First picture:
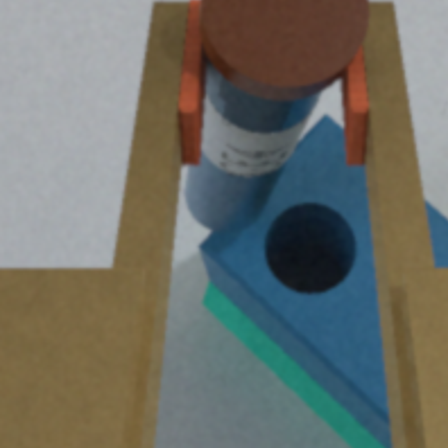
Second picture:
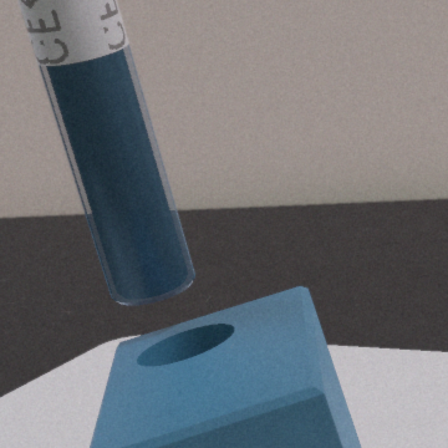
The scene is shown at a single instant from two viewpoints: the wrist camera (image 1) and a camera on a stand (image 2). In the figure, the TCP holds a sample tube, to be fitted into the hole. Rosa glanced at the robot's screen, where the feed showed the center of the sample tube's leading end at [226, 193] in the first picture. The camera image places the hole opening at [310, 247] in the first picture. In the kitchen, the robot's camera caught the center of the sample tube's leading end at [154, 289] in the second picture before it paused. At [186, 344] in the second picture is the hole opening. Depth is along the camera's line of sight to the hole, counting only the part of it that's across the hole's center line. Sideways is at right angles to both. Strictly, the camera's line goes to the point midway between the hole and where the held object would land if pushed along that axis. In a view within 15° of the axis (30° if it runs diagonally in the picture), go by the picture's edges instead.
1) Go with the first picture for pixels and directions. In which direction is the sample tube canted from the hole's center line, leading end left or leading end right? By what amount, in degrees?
left, 6°
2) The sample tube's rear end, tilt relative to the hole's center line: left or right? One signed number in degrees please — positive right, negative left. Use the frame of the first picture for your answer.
6
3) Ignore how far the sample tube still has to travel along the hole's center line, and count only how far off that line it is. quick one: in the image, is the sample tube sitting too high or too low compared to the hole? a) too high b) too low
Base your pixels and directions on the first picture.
a
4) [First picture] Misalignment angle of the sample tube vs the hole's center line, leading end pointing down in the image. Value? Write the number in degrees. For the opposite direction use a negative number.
0
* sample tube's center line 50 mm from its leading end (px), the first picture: [248, 122]
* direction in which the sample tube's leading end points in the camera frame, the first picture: [-0.11, 0.34, 0.93]
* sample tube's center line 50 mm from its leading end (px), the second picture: [81, 45]
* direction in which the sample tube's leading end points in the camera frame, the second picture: [0.16, 0.91, 0.38]
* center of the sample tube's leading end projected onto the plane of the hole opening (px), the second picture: [167, 323]
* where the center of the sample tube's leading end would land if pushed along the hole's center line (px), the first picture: [227, 201]
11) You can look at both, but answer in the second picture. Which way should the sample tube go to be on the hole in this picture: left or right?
right
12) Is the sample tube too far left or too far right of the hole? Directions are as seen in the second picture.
left
